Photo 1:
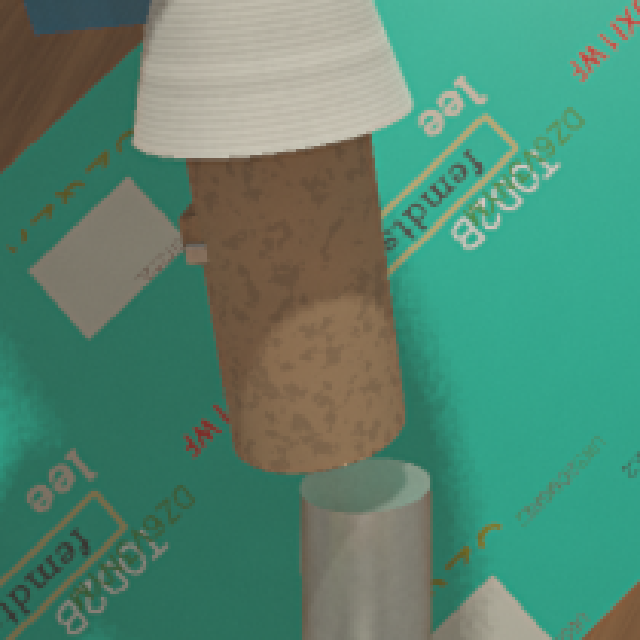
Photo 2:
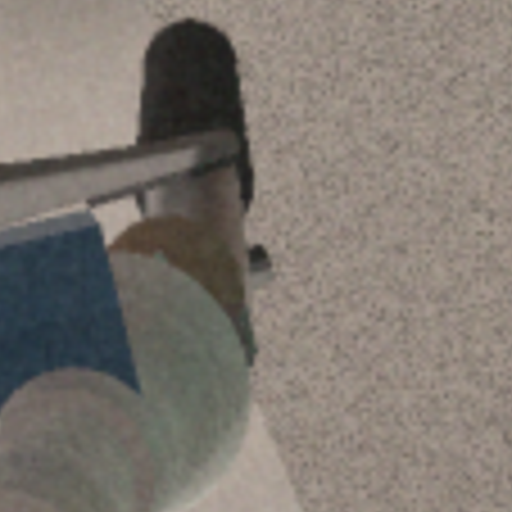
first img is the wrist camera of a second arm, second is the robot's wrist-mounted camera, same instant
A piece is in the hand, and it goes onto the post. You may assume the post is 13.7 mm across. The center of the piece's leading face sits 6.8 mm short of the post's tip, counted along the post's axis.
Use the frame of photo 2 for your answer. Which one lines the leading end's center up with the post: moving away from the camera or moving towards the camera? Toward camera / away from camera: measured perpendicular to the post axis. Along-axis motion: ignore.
Away
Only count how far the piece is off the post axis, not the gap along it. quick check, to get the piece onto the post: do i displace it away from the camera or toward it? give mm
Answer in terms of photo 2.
away from the camera, 3.6 mm
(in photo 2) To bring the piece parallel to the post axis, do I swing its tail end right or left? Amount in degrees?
9 degrees right
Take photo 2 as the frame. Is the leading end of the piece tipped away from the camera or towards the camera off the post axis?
Away
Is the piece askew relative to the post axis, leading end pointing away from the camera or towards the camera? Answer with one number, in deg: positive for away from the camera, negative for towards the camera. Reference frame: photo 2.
3
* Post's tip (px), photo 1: (365, 484)
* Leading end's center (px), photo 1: (320, 429)
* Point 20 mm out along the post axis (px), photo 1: (363, 298)
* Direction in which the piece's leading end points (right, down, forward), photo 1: [0.10, 0.97, 0.24]
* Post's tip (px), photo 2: (197, 299)
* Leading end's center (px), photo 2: (170, 290)
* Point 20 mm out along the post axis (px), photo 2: (198, 365)
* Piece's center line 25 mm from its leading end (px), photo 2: (132, 361)
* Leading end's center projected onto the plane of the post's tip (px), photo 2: (170, 269)
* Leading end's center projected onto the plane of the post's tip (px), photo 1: (321, 492)
